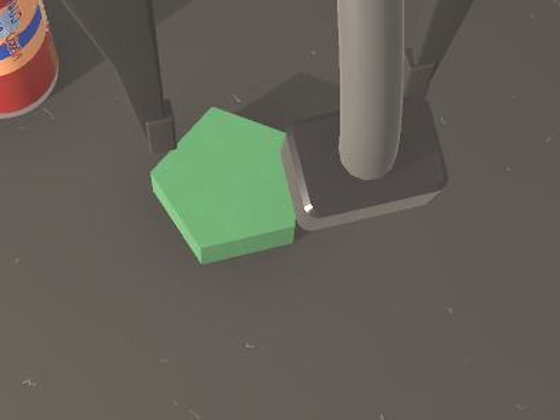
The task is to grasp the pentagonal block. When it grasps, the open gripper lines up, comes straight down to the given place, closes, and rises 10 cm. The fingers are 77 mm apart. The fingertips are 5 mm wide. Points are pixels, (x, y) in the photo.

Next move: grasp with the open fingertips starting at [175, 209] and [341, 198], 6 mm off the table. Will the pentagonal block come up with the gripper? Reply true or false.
false
